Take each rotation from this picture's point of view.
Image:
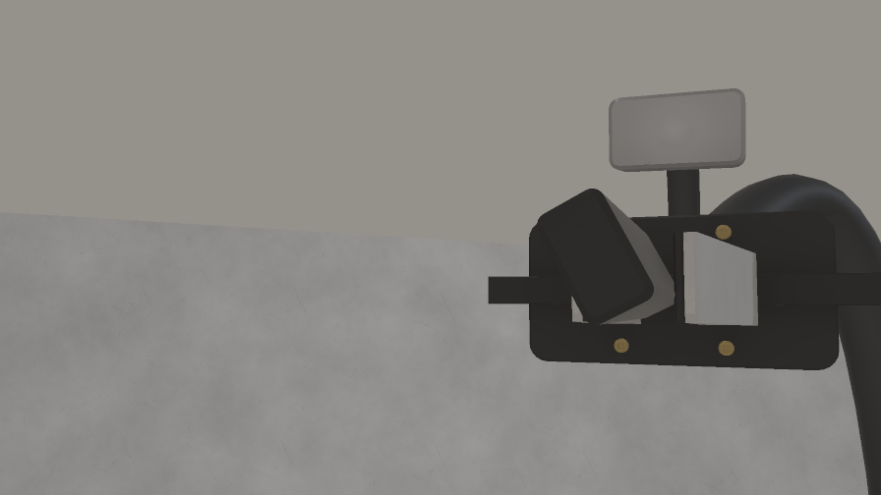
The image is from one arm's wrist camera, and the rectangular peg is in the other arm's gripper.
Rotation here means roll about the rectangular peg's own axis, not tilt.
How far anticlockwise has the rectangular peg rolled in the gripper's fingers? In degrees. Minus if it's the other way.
+27

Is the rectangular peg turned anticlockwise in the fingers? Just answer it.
Yes
